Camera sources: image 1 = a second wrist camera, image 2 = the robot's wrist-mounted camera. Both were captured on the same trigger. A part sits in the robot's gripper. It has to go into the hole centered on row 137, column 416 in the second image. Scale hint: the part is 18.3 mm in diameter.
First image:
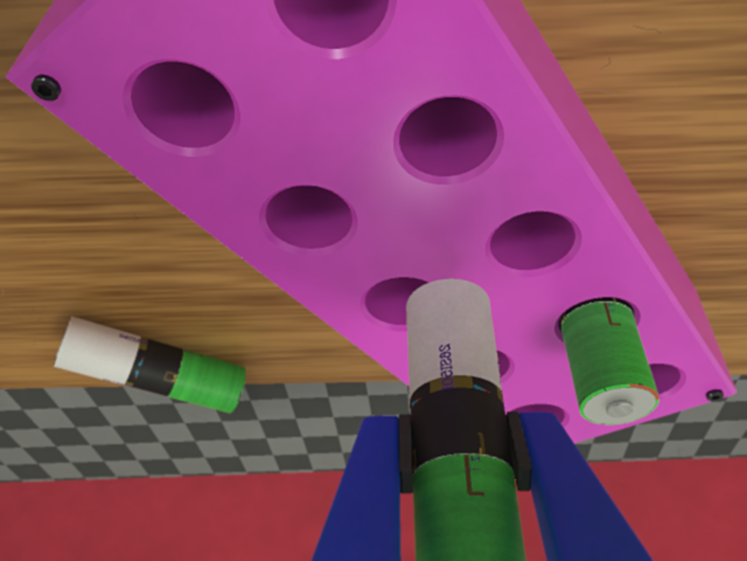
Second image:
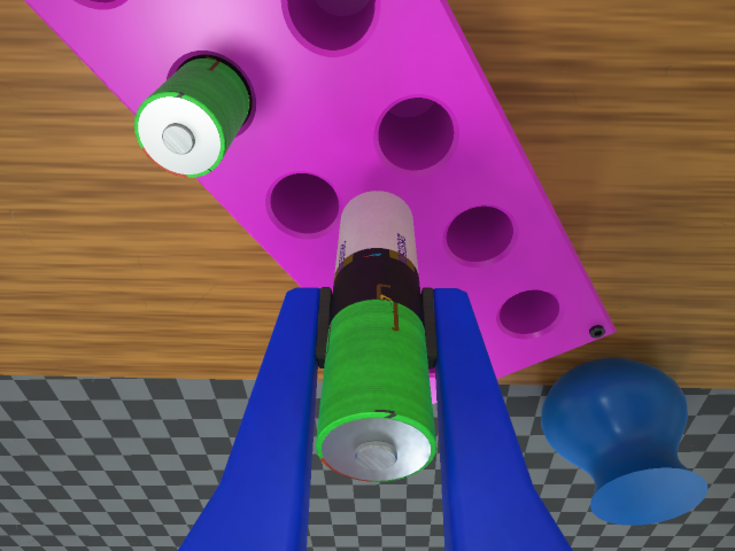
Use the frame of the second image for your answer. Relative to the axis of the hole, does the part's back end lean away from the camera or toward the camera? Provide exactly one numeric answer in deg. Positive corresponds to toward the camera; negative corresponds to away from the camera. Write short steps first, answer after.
If it were straight, the part would be seen about 32° from end-on
It's seen about 32° from end-on
Its back end leans 32 - 32 = 0°
Answer: 0
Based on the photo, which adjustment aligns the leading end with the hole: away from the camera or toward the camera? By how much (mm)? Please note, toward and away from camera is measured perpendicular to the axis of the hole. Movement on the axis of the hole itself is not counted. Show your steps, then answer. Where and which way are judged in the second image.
The second image: leading end at [376, 222], hole at [416, 137]
The first image: leading end at [447, 305], hole at [402, 305]
Let g be the gap along the axis, d the offset away from the second image's camera, and s the offset to the right in the second image
s ≈ -11.3 mm
In the second image it looks 18.6 mm out along the axis: 0.38 g + 0.92 d + 0.1 s = 18.6
In the first image it looks 0.2 mm out along the axis: 0.78 g - 0.63 d + 0.06 s = 0.2
Solving: g = 13.8 mm, d = 15.7 mm
Answer: toward, 15.7 mm
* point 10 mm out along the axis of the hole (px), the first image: [404, 337]
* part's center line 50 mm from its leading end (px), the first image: [467, 530]
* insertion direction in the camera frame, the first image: [0.00, -0.75, 0.66]
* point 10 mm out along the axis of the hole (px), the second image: [418, 154]
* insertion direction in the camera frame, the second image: [0.02, -0.61, 0.79]
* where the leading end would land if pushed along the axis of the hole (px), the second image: [376, 195]
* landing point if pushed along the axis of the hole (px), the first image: [443, 259]
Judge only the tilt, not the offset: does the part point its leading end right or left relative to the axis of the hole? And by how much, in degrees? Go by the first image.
0 degrees
